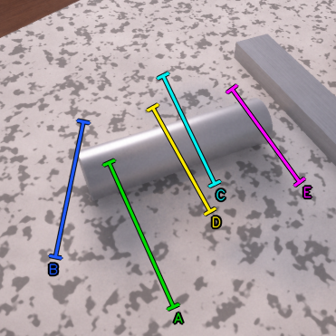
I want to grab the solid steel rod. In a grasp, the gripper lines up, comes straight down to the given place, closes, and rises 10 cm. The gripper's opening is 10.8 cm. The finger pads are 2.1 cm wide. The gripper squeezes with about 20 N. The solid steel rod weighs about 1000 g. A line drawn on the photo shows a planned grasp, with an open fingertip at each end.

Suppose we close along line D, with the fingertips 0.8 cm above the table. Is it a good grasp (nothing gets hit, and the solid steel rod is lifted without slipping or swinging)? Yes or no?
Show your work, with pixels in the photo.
Open fingertips: [152, 107] and [210, 211]
Way in: clear.
The fingers overlap it by 2.7 cm from their tips.
Width at the pads: 3.4 cm
Once gripped, the pads press on it head-on.
Weight: about 1000 g
Center of mass: [178, 145], 0.0 cm horizontally from the middle of where it's gripped
The pads can hold that.
Answer: Yes
